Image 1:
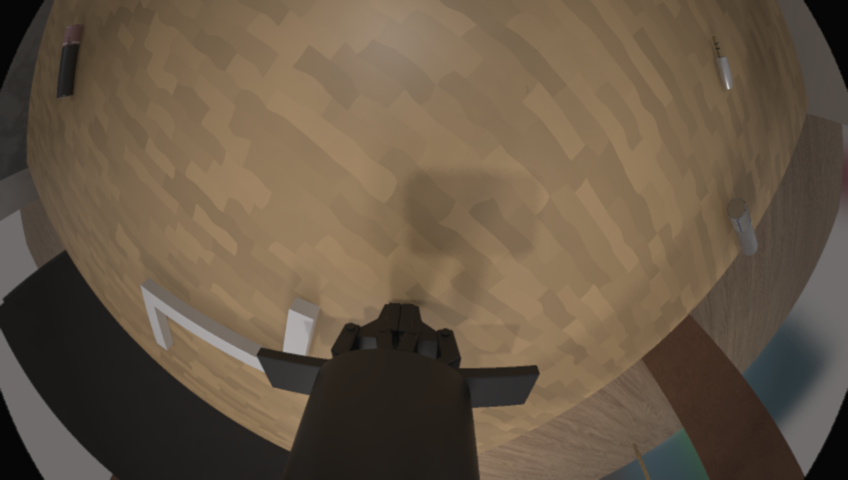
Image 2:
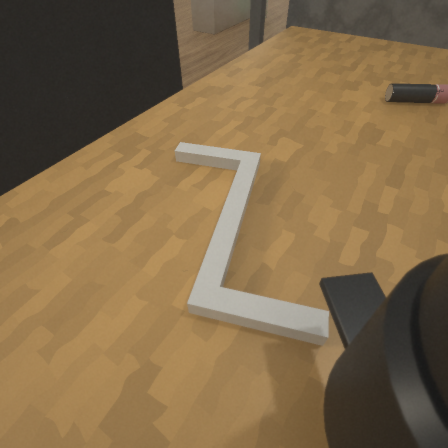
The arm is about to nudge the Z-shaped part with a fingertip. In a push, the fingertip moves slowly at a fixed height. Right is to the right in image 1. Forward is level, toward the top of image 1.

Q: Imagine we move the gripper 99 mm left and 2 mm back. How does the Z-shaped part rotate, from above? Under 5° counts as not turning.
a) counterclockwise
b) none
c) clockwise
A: a

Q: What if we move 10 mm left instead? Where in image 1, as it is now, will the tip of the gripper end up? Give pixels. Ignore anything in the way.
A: [384, 318]
